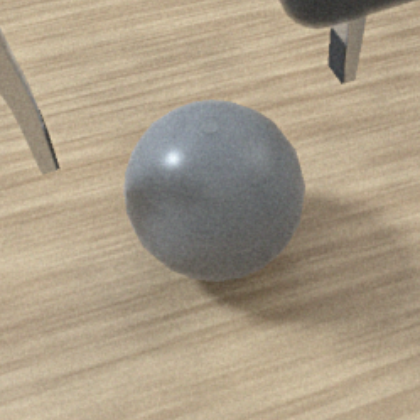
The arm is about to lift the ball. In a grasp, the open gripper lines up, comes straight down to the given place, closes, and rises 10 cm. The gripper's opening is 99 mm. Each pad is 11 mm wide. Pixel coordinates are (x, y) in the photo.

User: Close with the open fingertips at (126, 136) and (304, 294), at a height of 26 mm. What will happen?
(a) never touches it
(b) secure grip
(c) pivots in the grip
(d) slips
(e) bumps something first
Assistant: b
